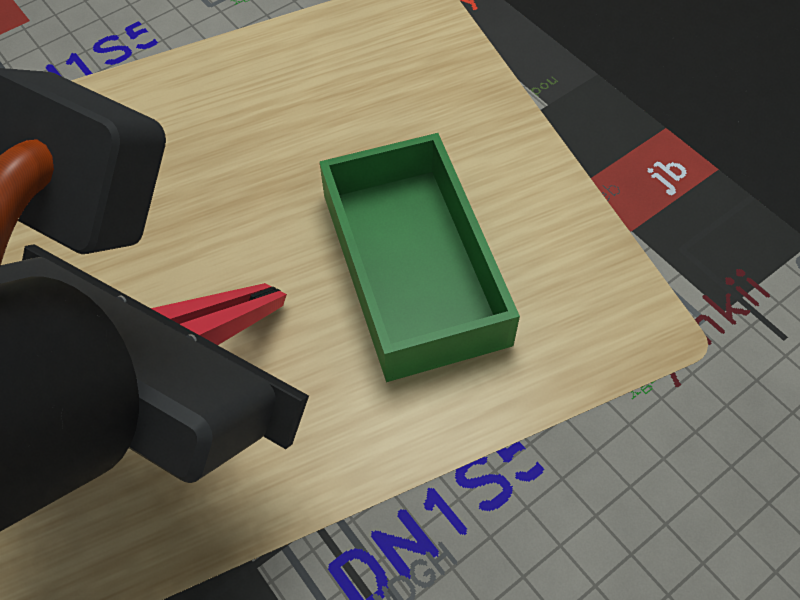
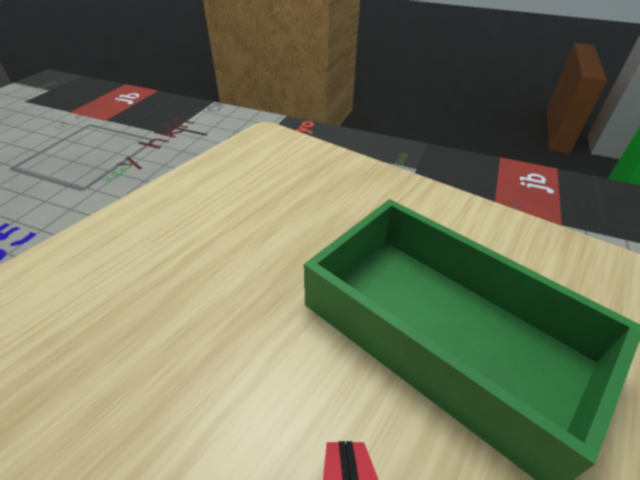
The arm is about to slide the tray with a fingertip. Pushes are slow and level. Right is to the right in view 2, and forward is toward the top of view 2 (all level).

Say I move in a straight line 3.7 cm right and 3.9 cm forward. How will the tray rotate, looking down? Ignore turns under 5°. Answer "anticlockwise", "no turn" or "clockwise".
no turn

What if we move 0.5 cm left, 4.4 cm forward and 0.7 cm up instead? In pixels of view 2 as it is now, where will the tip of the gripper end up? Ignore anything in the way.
(327, 328)
